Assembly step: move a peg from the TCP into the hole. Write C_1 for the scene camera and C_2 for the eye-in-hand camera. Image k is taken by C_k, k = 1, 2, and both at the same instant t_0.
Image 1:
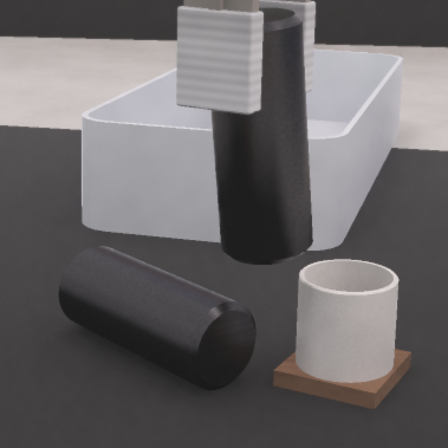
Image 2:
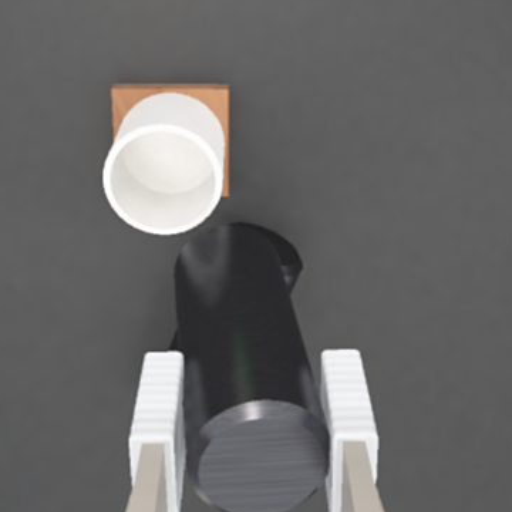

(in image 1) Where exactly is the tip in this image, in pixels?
(267, 248)
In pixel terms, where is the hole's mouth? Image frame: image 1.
(348, 275)
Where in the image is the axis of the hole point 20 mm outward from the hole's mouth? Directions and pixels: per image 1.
(352, 210)
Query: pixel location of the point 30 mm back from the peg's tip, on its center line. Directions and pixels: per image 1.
(261, 149)
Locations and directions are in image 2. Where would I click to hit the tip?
(227, 268)
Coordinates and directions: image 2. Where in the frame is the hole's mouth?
(162, 181)
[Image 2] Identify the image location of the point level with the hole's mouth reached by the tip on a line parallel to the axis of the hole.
(227, 250)
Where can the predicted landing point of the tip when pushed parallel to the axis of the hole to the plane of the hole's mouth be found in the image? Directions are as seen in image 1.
(266, 281)
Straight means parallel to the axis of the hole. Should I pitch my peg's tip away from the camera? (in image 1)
No.
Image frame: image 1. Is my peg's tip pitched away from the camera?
Yes.
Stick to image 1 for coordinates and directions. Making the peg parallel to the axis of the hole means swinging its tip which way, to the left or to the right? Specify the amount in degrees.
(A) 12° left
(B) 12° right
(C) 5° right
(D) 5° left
D
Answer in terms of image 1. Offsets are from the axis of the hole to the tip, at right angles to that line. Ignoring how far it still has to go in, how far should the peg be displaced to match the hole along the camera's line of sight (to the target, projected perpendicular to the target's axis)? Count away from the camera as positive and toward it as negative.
+7 mm
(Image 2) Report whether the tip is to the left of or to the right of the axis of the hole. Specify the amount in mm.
right, 19 mm
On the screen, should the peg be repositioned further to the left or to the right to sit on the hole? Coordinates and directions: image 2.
It should be repositioned further to the left.
